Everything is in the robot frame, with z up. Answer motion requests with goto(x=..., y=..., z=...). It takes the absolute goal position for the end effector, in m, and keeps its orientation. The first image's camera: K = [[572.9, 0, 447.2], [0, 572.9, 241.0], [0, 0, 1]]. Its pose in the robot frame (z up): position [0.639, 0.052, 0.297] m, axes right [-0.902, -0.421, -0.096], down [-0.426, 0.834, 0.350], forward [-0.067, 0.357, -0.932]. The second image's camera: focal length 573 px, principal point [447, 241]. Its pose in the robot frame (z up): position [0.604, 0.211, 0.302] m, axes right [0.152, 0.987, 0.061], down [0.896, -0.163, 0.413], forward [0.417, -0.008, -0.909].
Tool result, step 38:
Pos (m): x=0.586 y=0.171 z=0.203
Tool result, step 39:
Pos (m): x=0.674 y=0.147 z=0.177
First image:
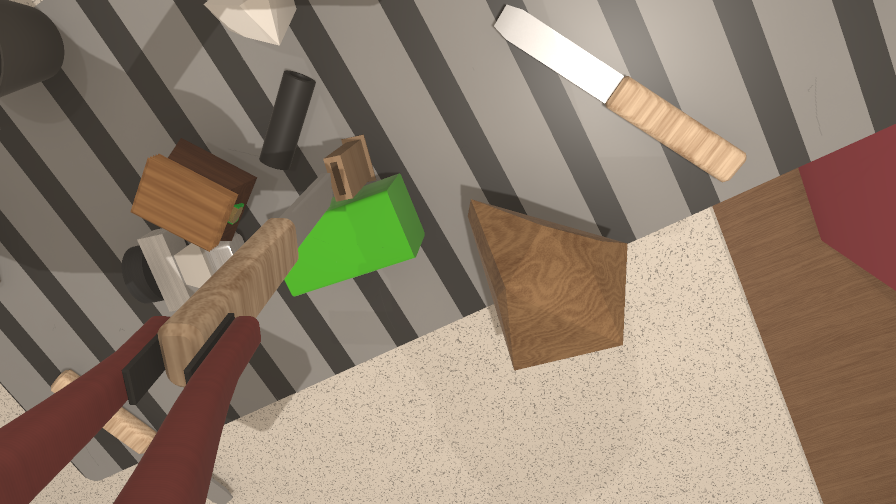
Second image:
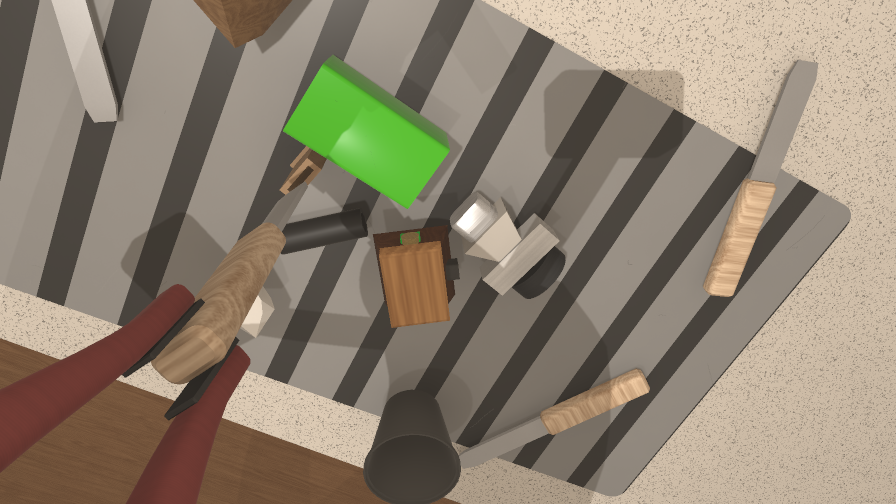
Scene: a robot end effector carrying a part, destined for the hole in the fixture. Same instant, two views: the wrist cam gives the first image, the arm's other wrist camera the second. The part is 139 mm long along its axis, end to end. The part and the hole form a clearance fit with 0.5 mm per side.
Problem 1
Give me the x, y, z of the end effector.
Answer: x=0.674 y=0.147 z=0.177
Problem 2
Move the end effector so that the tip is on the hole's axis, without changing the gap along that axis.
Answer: goto(x=0.674, y=0.147, z=0.177)
